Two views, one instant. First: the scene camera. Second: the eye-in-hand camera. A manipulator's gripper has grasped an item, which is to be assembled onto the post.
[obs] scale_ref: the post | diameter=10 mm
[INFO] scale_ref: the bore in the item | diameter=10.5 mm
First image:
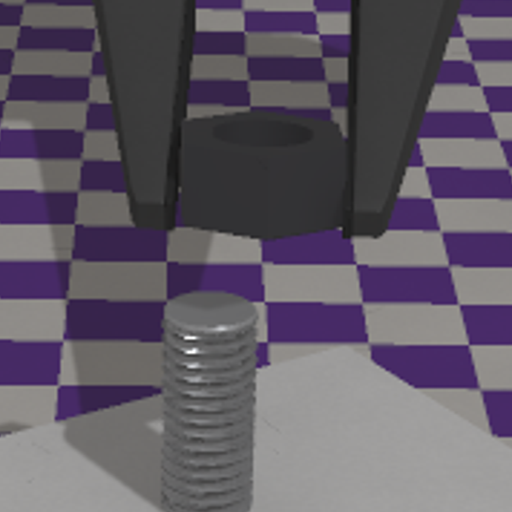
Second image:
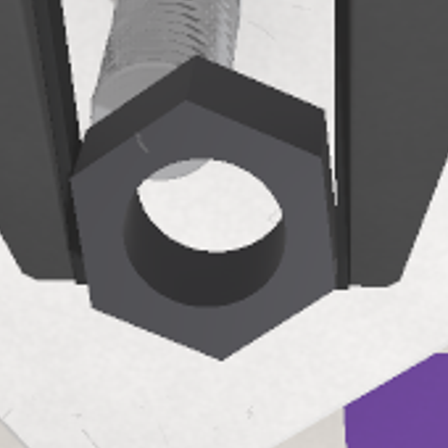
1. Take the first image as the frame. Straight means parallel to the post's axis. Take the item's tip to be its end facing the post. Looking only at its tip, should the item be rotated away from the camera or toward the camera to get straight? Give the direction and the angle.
Away from the camera, 5°
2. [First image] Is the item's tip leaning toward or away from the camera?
It's leaning toward the camera.
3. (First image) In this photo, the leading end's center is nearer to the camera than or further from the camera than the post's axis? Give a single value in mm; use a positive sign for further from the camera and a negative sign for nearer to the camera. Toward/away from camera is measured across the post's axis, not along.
0.8
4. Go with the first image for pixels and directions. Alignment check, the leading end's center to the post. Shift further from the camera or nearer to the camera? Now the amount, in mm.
0.8 mm nearer
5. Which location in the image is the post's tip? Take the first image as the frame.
(210, 309)
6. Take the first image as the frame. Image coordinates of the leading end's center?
(260, 214)
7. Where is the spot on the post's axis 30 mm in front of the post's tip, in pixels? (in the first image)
(215, 27)
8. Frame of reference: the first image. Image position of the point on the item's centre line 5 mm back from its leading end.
(261, 166)
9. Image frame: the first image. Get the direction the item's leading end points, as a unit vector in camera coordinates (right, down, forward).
[-0.05, 0.94, 0.34]
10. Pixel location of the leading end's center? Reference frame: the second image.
(213, 181)
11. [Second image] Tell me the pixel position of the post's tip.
(156, 123)
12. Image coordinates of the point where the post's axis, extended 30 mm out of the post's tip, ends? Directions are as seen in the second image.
(111, 352)
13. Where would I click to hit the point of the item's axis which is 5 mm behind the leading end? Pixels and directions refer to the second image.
(208, 211)
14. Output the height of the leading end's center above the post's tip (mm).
10.3
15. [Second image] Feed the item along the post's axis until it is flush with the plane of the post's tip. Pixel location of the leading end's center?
(223, 112)
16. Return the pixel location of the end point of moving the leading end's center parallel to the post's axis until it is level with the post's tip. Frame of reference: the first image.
(258, 307)
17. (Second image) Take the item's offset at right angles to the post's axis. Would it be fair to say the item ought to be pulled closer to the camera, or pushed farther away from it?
pushed
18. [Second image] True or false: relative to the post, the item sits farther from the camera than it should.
False
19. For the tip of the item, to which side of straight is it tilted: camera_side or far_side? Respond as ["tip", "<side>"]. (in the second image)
["tip", "far_side"]
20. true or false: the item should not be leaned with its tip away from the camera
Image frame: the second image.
true
